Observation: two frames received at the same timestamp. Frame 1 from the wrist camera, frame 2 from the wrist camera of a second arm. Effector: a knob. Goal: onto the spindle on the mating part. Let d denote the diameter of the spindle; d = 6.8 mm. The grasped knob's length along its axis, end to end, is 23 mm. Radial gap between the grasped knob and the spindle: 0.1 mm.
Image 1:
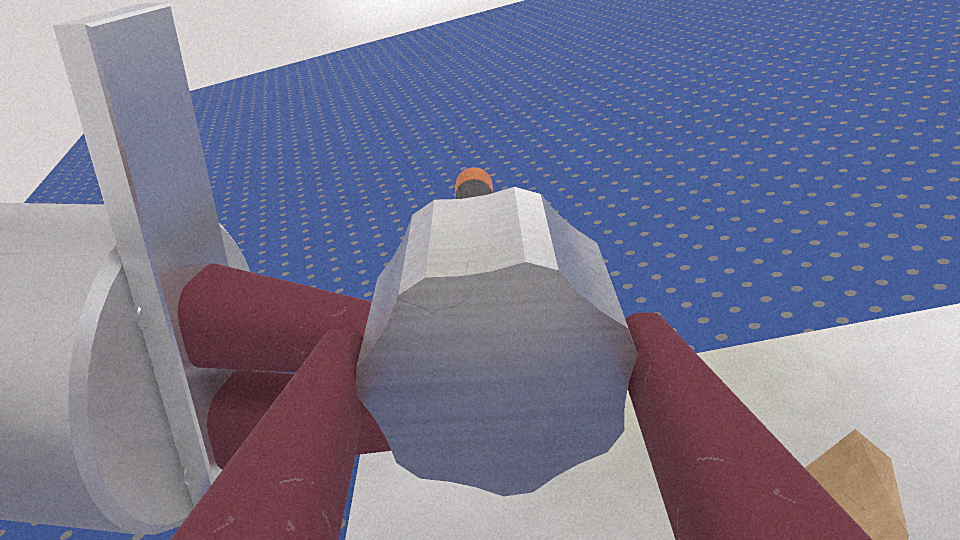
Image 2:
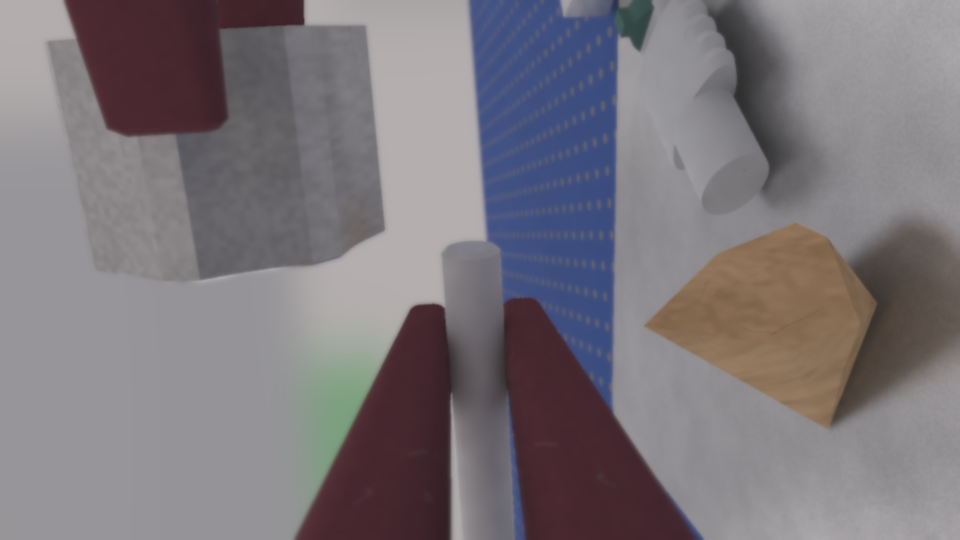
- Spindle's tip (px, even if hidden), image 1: (478, 434)
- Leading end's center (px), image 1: (492, 293)
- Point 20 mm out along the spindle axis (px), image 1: (479, 528)
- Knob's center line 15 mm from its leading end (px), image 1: (495, 349)
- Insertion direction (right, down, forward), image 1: [-0.01, -0.44, 0.90]
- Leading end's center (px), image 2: (245, 240)
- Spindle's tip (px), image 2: (470, 246)
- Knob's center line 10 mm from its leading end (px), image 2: (233, 155)
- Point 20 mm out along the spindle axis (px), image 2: (459, 64)
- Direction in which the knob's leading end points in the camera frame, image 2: [0.06, 0.96, 0.29]
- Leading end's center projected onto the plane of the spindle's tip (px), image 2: (247, 252)
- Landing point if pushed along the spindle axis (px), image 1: (492, 288)
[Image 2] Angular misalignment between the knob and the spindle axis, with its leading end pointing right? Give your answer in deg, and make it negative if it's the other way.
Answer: 0
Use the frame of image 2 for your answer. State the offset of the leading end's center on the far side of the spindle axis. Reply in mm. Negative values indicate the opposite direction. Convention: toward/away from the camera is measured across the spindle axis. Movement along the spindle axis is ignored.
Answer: 7.4
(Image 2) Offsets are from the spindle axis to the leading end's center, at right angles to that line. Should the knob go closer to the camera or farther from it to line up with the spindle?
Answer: Closer
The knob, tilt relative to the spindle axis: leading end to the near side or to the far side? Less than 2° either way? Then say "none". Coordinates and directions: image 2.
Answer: none
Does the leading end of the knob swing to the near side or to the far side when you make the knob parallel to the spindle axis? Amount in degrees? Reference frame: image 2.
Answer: 0°
